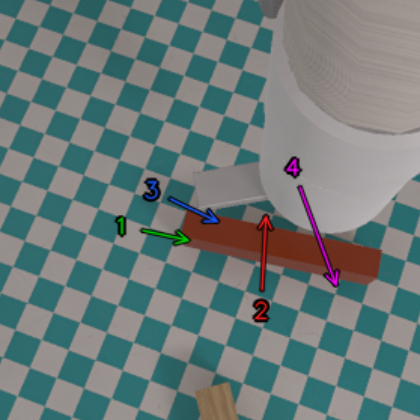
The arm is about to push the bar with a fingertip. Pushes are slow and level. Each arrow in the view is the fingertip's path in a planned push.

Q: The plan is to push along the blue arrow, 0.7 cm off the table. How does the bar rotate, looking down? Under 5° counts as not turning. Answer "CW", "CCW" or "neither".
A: neither

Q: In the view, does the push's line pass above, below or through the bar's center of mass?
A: Through it

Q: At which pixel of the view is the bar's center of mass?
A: (279, 248)

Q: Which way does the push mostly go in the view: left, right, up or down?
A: right
